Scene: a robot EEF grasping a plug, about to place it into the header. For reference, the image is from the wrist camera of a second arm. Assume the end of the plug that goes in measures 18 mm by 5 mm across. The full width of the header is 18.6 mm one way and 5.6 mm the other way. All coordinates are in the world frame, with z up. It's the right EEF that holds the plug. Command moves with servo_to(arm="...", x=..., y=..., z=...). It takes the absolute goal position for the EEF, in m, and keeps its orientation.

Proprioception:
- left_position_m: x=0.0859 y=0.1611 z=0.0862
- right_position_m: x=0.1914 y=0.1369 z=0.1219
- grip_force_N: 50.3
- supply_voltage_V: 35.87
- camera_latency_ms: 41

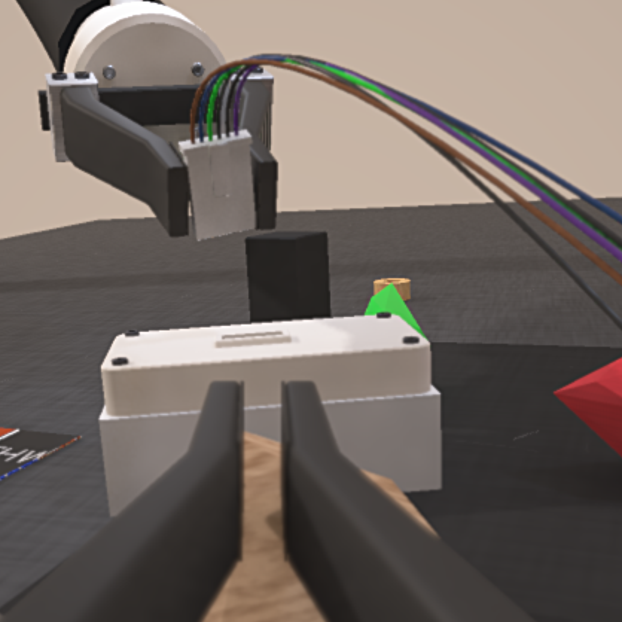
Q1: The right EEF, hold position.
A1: servo_to(arm="right", x=0.1914, y=0.1369, z=0.1219)
